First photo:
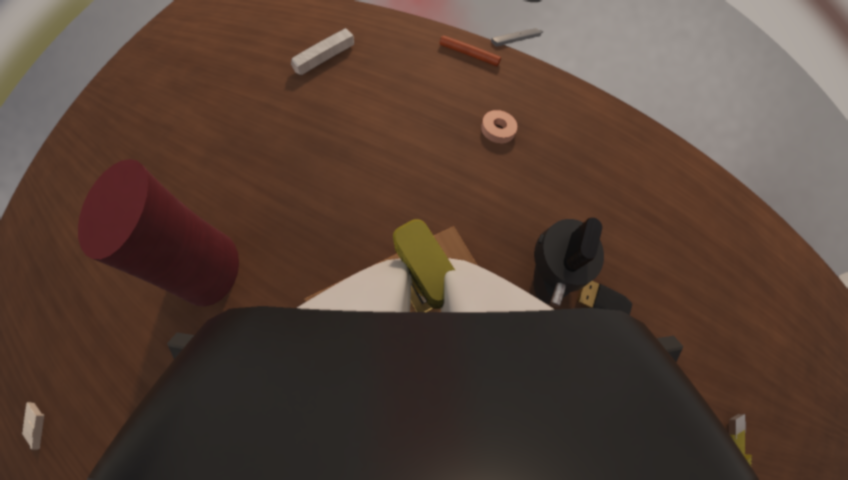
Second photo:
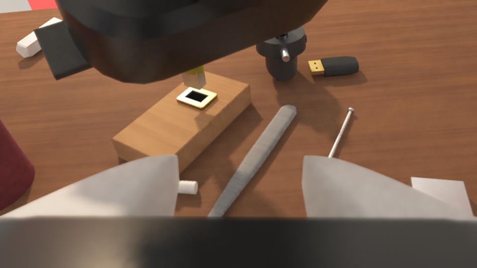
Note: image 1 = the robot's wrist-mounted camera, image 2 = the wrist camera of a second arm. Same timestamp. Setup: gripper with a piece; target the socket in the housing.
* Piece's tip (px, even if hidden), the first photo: [423, 287]
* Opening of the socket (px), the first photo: [423, 287]
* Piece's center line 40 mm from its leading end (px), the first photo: [427, 265]
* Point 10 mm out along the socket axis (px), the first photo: [424, 282]
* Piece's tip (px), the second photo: [195, 85]
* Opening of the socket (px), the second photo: [196, 96]
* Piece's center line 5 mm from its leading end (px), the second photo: [194, 78]
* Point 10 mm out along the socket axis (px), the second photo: [193, 82]
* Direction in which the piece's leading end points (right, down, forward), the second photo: [0.08, 0.72, 0.69]
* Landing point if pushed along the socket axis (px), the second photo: [197, 97]
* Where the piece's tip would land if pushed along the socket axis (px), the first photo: [423, 292]
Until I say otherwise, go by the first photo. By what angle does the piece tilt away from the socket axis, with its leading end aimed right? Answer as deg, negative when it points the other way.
1
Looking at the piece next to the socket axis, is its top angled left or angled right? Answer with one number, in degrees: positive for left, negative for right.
1
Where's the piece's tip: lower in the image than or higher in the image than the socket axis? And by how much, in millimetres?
Lower, 2.1 mm
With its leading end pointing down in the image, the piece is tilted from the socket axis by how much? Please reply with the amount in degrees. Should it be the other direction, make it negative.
-2
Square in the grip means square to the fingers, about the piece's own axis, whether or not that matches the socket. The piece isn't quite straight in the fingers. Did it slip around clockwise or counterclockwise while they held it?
It slipped around counterclockwise, 32 degrees.
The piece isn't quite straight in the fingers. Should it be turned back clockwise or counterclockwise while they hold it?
It should be turned back clockwise, 32 degrees.
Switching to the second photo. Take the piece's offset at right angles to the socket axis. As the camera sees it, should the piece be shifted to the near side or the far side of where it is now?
the far side
